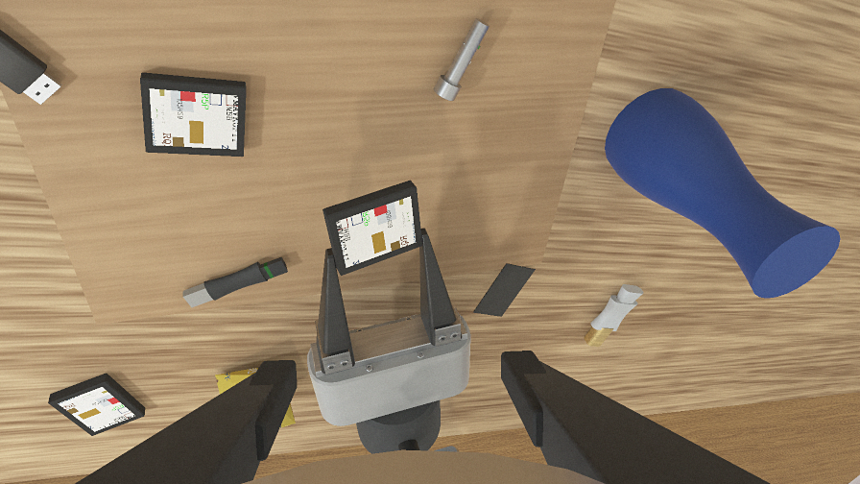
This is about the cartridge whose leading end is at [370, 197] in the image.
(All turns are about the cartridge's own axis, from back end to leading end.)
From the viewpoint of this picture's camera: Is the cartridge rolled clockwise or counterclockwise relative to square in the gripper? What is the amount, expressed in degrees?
counterclockwise, 9.6°
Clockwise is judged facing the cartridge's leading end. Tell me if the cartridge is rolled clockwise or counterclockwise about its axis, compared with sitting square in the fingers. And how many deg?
counterclockwise, 9.6°
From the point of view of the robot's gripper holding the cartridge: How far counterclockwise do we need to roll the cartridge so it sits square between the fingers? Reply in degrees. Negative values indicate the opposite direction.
9.6
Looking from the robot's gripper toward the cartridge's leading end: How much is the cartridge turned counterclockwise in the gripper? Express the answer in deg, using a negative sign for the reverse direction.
-9.6
